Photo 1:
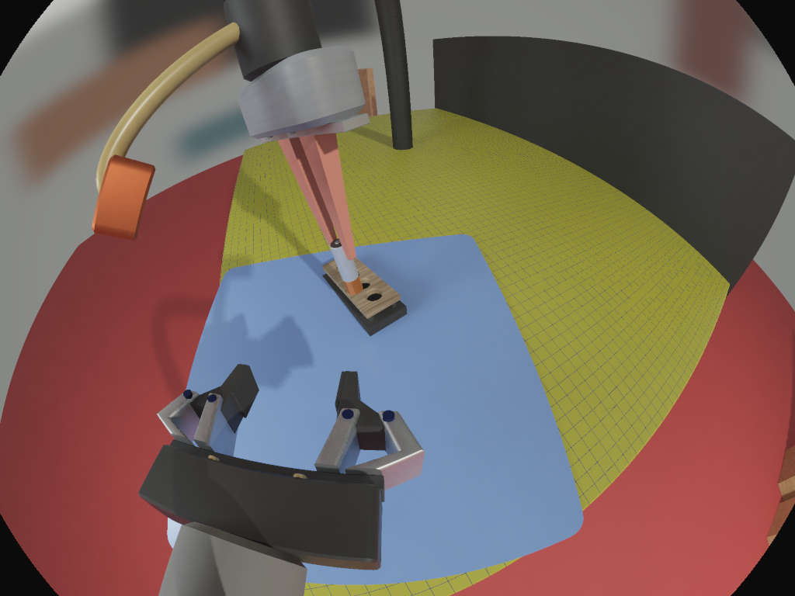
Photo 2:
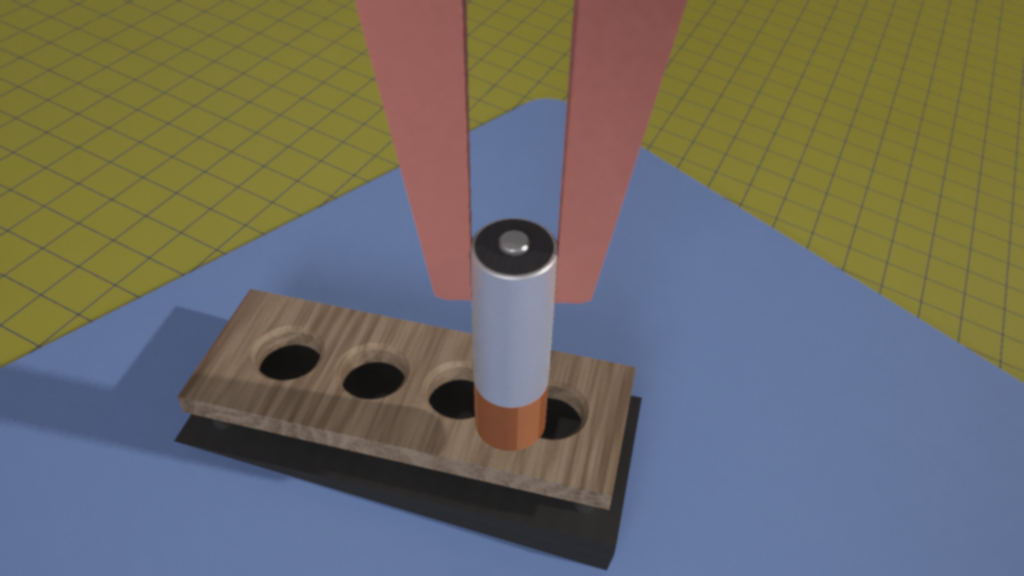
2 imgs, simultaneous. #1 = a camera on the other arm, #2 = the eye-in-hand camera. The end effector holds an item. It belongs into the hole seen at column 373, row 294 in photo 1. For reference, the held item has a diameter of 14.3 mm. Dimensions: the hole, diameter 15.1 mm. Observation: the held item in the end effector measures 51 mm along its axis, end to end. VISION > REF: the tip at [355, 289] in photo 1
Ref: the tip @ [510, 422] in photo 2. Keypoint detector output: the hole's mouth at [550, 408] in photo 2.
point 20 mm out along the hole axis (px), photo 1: [369, 277]
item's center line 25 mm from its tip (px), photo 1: [347, 267]
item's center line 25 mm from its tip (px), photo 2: [511, 344]
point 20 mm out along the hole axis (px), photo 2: [556, 348]
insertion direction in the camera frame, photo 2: [-0.03, 0.72, 0.70]
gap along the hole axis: 10.4 mm
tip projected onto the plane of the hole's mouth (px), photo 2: [508, 452]
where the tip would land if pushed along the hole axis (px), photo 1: [357, 298]
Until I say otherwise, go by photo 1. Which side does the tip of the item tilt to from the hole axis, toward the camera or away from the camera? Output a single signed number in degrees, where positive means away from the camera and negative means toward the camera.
1
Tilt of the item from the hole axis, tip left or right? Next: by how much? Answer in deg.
3° right
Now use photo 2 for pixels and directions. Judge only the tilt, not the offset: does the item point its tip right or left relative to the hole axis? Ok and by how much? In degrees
1° right
